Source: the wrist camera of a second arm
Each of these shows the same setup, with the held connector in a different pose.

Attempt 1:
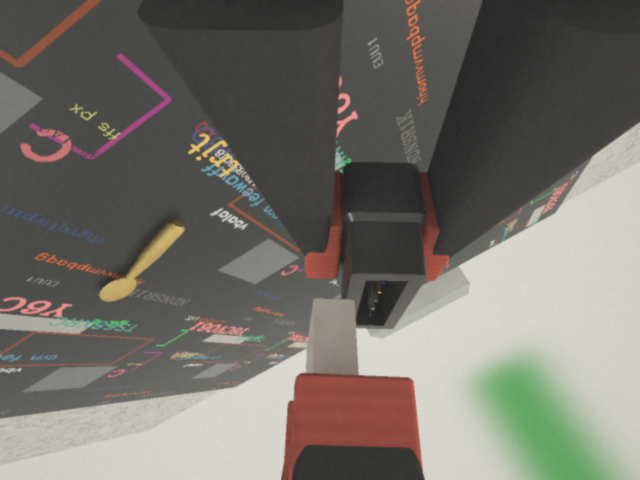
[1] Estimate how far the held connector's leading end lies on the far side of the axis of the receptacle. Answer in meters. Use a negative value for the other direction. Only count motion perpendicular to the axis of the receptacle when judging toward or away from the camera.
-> -0.001

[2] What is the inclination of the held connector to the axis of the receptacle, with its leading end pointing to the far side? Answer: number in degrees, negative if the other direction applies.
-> 5

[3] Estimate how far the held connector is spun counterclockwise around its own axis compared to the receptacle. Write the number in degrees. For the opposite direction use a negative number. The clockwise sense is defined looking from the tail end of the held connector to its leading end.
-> -4

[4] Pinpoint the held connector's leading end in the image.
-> (326, 327)

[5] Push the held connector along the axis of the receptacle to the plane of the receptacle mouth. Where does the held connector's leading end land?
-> (327, 305)

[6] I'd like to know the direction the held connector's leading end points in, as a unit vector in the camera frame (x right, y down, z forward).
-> [0.00, -0.82, 0.57]

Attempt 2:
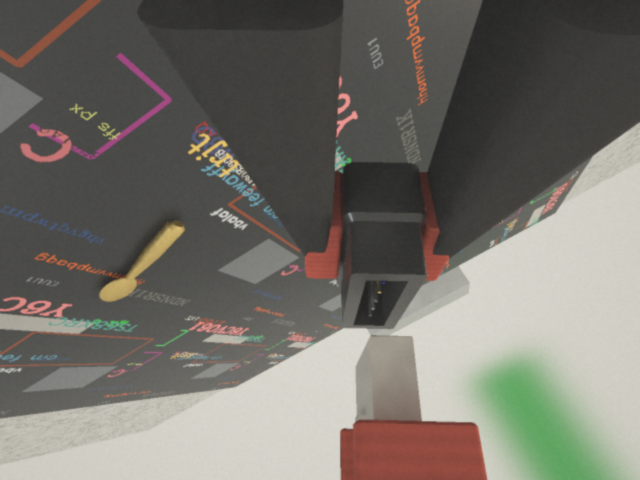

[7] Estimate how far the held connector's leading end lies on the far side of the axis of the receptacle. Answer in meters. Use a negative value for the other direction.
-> 0.000

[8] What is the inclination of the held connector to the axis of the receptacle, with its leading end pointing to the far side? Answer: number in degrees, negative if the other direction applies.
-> 0

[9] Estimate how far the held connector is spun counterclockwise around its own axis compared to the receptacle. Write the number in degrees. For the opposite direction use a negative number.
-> 0

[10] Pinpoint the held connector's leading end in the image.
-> (379, 353)

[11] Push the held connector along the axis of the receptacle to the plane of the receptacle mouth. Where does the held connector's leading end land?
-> (376, 306)

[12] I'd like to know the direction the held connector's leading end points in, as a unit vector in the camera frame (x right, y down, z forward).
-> [0.02, -0.87, 0.50]

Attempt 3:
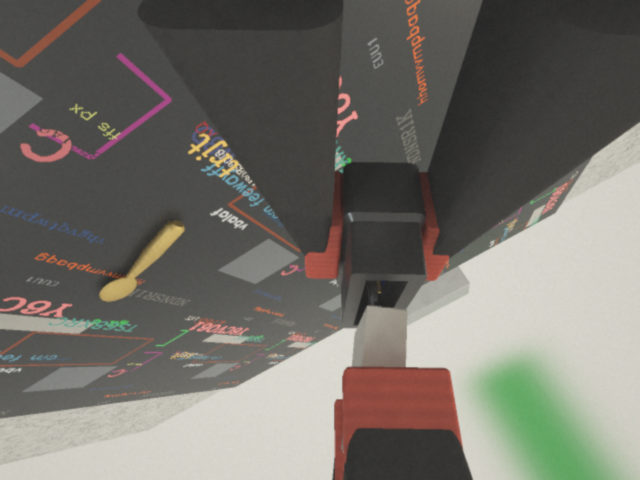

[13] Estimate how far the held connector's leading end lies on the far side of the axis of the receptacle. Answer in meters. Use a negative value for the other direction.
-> 0.002

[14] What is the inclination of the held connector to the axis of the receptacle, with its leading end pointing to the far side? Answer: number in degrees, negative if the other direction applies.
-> -4

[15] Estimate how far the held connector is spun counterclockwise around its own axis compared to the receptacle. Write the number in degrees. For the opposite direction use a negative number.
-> 0

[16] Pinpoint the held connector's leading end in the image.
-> (376, 323)

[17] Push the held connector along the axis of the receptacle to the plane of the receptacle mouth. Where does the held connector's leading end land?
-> (375, 309)

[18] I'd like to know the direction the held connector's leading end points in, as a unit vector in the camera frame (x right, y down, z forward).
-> [0.13, -0.90, 0.42]

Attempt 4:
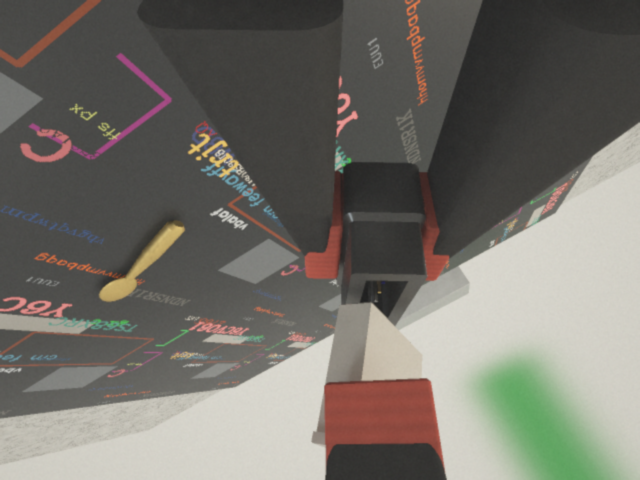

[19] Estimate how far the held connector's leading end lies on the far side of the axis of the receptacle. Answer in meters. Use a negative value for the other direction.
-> 0.006

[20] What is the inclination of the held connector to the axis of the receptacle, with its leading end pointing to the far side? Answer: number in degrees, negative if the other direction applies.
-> 6

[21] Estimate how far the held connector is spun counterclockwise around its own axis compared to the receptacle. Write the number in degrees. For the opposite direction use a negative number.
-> 33

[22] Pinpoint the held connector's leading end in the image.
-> (384, 331)

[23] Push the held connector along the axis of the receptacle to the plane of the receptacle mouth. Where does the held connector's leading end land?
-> (383, 314)

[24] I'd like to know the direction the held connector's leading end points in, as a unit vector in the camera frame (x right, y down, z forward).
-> [0.20, -0.81, 0.55]

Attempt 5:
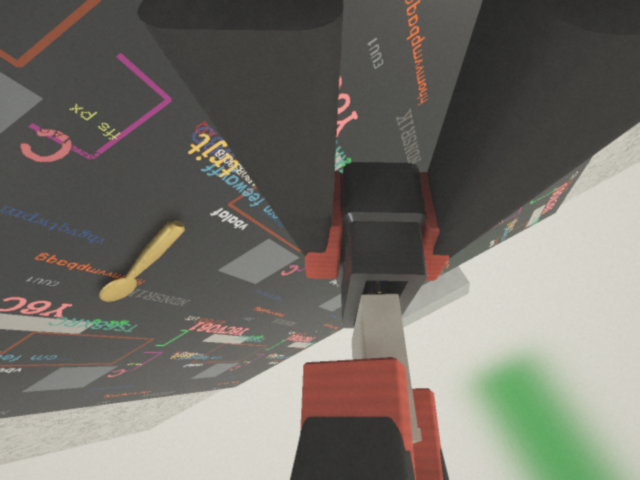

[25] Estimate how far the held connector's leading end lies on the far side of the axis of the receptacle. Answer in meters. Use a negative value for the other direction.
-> 0.006

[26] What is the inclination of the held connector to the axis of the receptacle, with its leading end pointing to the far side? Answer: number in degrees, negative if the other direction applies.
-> 4

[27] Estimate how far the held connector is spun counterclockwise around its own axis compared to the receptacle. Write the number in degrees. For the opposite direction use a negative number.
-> 0

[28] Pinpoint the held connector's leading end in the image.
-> (371, 319)

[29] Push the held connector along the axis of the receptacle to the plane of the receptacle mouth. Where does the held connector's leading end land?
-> (371, 314)

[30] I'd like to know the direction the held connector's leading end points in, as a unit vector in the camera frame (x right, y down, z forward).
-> [-0.01, -0.83, 0.56]

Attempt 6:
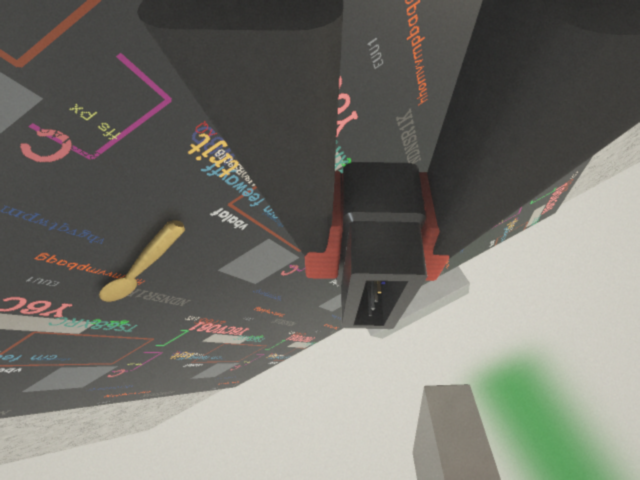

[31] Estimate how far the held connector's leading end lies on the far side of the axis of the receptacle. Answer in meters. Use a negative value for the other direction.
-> 0.003

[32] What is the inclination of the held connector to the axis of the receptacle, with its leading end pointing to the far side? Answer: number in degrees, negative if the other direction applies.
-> 20

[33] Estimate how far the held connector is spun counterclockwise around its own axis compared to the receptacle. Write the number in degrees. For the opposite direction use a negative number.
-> 6

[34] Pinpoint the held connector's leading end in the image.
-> (436, 422)

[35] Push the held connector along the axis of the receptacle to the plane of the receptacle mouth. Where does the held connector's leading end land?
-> (422, 308)

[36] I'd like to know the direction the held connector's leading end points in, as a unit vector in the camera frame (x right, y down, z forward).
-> [0.01, -0.64, 0.77]
